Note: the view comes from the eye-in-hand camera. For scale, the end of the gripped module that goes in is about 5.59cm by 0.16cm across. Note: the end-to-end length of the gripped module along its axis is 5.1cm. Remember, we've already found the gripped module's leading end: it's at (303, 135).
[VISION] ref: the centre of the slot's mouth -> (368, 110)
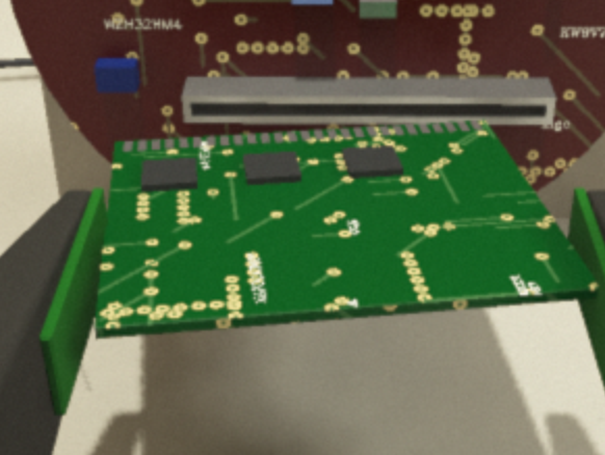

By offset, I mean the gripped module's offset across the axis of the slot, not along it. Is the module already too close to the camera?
Yes
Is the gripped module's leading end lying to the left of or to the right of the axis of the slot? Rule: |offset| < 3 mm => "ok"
left
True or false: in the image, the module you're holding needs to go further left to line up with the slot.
False
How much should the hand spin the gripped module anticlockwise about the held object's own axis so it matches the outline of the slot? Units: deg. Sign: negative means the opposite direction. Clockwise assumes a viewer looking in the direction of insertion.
0
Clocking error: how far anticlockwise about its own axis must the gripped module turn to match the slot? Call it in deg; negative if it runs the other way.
0
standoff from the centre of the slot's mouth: 10 mm
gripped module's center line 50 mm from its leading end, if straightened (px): (291, 347)
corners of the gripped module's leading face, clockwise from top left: (120, 141), (479, 119), (479, 129), (121, 151)
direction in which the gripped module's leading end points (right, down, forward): [-0.14, -0.46, 0.88]
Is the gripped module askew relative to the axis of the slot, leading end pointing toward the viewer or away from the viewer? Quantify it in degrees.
away, 6°
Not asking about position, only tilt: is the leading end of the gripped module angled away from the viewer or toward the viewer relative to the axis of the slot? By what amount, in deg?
away, 6°
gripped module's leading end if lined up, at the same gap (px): (370, 141)
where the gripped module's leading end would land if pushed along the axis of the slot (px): (305, 103)
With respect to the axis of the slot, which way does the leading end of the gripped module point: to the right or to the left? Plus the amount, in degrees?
left, 8°
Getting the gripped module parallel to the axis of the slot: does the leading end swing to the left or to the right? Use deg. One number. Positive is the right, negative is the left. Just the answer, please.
+8
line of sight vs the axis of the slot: 27°
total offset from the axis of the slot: 10 mm
